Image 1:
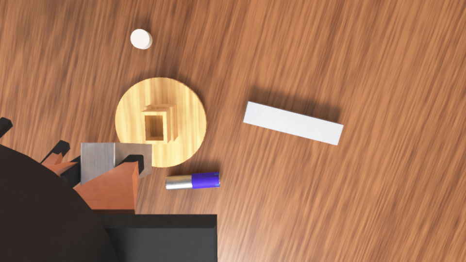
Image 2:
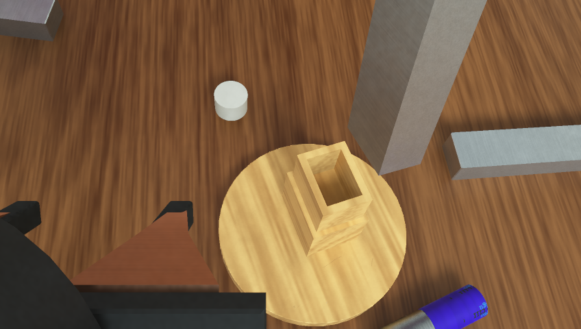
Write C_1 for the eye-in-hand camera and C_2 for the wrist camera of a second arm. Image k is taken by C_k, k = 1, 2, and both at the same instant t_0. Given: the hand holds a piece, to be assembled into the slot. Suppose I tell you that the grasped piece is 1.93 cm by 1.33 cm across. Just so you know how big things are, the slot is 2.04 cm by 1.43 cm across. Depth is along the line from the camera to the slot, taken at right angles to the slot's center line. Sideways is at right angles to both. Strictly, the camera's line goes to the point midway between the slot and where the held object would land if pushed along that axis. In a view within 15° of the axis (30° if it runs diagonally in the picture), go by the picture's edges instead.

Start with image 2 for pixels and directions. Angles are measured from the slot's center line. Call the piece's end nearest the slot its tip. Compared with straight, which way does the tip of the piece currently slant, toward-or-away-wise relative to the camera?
Toward the camera
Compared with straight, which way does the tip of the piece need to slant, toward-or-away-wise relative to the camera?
Away from the camera
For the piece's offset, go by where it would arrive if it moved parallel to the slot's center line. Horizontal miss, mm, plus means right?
10.3 mm
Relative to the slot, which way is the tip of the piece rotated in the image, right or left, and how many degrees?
Right, 6 degrees
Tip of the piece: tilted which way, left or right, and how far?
6° to the right
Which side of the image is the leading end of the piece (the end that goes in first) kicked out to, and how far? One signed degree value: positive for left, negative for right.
-6°
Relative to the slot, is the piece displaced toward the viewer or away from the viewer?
Toward the viewer
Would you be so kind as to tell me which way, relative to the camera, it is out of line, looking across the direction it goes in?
Toward the camera
